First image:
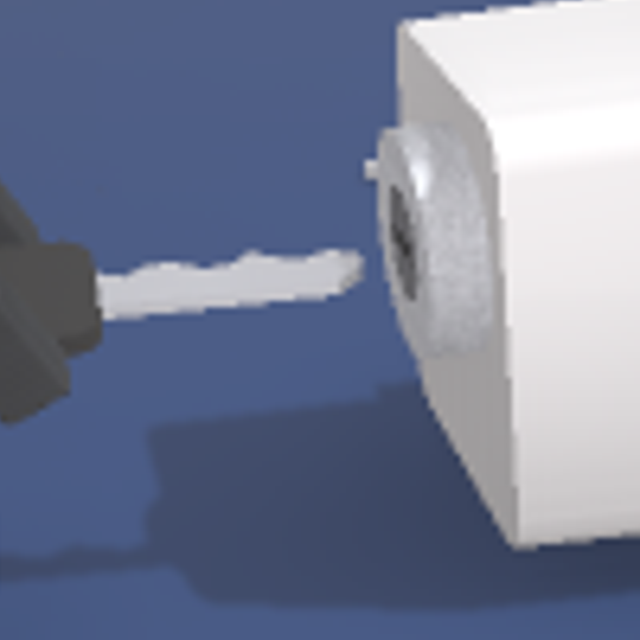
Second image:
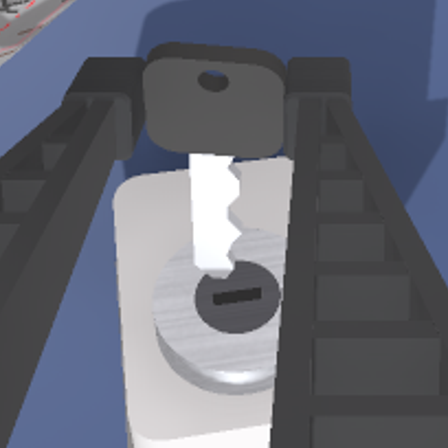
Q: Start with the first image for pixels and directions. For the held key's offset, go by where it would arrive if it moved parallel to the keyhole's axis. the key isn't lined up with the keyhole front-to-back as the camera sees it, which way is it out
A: forward, toward the camera

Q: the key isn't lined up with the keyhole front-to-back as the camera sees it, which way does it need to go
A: back, away from the camera

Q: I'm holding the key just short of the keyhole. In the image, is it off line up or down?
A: down

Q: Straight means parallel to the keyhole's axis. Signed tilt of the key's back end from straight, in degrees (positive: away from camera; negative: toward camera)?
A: +1.9°

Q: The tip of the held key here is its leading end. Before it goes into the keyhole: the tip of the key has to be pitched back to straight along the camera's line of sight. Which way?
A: Away from the lens

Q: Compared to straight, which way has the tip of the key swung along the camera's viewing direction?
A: Toward the camera
